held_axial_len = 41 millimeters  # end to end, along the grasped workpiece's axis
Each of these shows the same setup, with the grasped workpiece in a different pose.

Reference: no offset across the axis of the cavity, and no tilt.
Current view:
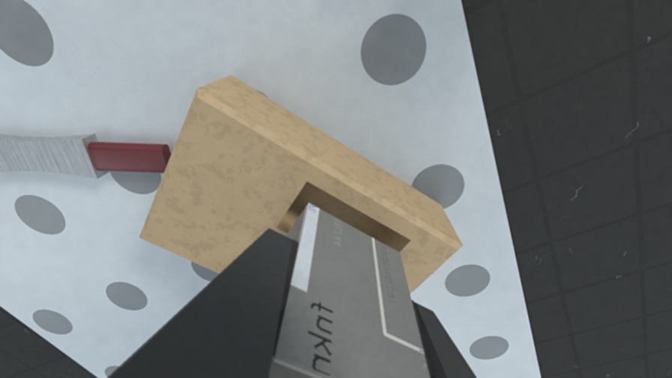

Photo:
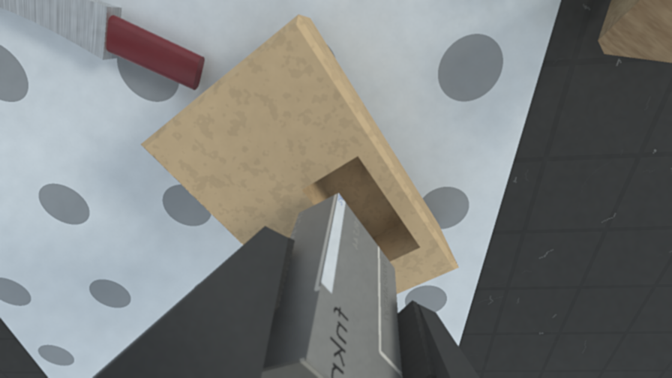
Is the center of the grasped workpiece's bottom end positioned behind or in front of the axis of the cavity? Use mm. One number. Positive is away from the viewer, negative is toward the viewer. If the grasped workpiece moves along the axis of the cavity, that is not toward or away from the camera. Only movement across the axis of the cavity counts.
3.1

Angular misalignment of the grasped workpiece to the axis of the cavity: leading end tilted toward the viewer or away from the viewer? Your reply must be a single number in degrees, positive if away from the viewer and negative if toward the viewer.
-4

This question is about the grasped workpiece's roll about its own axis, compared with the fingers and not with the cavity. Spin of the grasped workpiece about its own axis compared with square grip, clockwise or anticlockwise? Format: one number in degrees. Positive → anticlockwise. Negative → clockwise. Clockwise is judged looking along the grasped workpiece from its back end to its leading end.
-24

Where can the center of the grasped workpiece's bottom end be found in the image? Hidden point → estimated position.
(349, 241)

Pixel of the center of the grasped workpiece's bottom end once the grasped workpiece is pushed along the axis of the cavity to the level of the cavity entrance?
(349, 229)

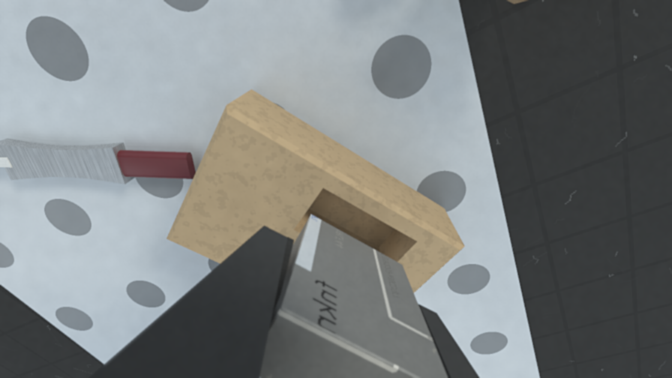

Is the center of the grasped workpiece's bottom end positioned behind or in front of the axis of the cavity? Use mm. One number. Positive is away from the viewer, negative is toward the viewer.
-0.9

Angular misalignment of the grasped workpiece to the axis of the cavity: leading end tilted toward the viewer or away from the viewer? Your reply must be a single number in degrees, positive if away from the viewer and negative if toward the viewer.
14

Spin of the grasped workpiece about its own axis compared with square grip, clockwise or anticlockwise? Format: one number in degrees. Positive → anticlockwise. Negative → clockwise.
2

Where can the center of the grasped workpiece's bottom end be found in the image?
(346, 257)

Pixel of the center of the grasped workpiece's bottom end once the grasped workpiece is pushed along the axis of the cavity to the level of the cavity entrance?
(346, 233)

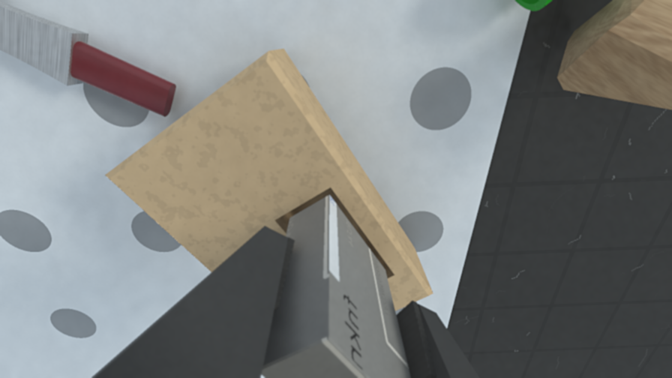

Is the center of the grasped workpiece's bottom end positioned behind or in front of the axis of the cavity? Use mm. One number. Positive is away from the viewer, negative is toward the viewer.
-2.2

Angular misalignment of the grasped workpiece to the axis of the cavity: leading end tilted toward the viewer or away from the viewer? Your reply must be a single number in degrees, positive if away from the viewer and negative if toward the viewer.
0

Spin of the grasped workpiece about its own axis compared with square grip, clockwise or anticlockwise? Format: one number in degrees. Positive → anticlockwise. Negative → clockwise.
-25

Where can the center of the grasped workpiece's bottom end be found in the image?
(340, 244)

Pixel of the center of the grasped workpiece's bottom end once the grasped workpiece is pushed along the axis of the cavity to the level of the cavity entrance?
(339, 242)

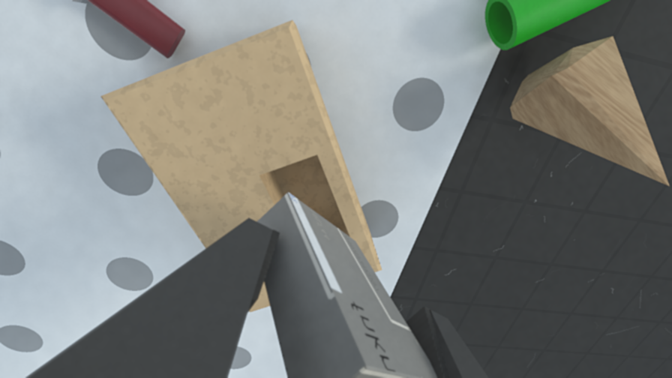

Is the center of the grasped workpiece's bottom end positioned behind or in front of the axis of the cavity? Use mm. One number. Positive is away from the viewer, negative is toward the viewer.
-2.2

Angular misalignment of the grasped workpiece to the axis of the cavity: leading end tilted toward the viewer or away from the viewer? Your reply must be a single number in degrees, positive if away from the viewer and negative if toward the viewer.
-9

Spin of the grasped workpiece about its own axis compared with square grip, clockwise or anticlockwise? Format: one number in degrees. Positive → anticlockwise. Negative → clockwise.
-17

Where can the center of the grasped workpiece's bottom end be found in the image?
(308, 234)

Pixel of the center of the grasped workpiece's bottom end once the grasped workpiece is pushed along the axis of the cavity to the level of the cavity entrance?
(308, 207)

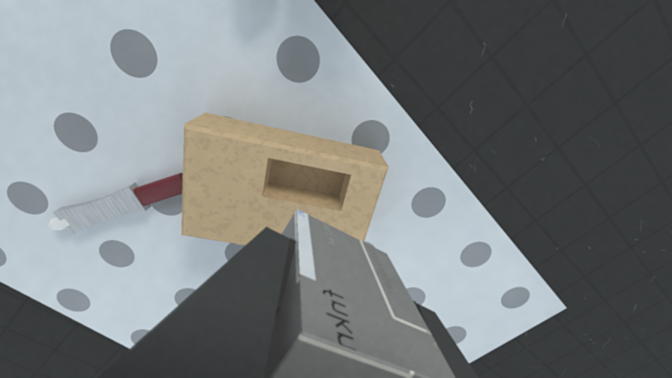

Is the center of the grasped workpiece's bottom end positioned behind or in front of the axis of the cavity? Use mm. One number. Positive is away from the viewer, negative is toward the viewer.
-2.3

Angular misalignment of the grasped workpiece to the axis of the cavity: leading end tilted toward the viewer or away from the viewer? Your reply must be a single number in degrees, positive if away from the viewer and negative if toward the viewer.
5

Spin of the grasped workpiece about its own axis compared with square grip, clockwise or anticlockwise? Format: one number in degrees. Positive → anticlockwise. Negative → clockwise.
0

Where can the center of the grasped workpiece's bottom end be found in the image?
(332, 249)

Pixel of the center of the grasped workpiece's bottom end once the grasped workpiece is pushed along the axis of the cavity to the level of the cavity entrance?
(329, 181)

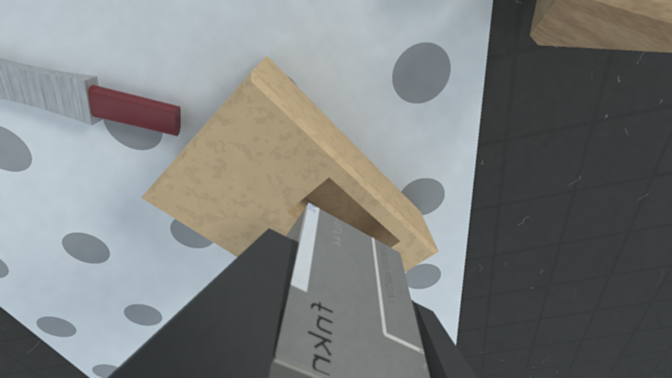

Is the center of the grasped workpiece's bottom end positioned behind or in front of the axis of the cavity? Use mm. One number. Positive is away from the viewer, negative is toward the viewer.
-5.3

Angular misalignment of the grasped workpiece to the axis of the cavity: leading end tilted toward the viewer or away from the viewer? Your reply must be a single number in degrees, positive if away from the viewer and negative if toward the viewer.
5

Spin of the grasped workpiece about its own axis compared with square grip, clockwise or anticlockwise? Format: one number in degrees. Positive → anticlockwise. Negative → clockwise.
0

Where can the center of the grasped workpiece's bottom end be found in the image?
(343, 243)

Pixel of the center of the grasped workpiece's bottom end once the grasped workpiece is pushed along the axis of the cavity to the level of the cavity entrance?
(341, 214)

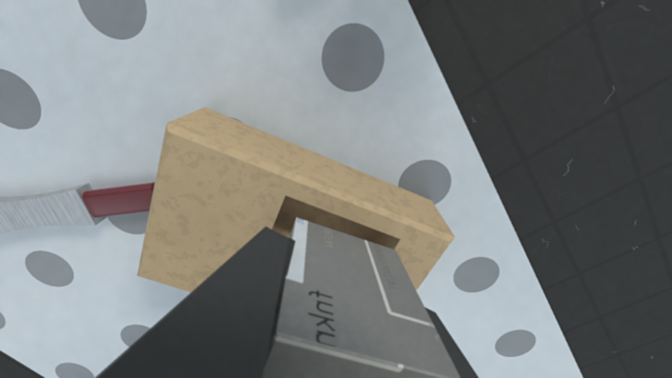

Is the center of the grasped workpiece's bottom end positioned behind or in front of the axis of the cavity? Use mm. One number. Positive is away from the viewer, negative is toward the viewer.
1.1

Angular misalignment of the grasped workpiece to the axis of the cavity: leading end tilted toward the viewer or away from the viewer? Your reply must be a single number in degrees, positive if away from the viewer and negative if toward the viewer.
8

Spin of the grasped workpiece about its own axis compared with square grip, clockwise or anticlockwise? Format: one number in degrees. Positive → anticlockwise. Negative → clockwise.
11

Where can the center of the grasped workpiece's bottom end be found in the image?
(339, 252)

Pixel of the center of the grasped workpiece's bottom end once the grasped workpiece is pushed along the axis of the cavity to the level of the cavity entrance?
(339, 245)
